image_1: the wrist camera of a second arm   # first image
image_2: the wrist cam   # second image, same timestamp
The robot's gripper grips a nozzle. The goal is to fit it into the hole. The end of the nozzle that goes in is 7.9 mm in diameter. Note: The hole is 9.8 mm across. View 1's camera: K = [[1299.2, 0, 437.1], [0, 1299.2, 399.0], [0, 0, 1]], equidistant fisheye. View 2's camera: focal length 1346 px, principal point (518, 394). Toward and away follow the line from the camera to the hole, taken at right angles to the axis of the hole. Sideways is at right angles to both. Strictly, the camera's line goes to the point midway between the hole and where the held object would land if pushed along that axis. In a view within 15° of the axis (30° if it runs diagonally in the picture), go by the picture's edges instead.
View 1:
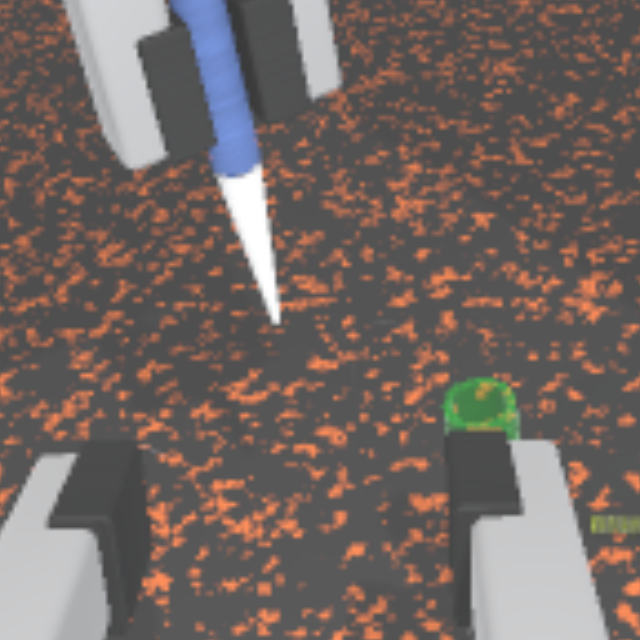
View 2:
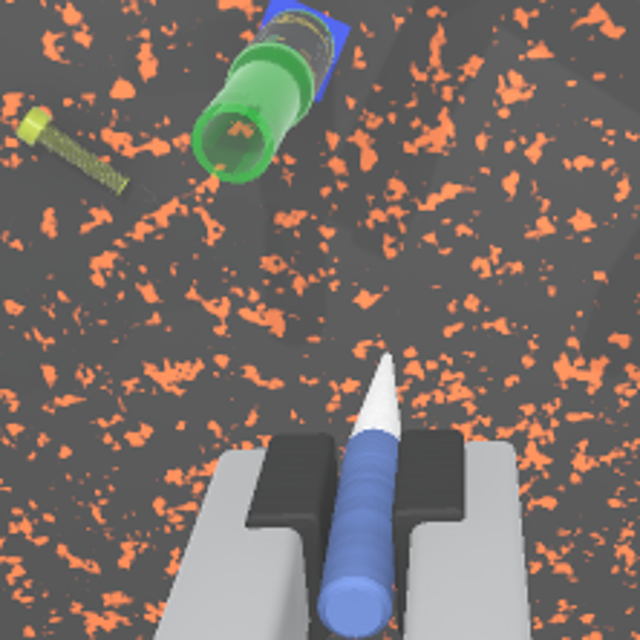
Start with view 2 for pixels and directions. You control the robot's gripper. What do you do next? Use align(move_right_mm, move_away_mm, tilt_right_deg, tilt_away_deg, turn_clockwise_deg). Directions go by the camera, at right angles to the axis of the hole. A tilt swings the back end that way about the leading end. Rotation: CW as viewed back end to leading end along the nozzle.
align(-33.6, -23.0, 0, 0, 0)
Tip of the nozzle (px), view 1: (276, 321)
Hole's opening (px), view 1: (479, 403)
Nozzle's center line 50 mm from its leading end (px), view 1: (218, 87)
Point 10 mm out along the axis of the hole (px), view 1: (474, 361)
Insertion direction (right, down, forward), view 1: [0.11, 0.71, 0.69]
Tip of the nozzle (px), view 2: (387, 357)
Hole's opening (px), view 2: (233, 143)
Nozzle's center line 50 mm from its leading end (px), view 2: (367, 506)
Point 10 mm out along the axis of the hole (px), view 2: (222, 158)
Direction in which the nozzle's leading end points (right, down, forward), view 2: [-0.04, -0.41, 0.91]
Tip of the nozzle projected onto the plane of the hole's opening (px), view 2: (389, 341)
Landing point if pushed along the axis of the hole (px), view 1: (284, 350)
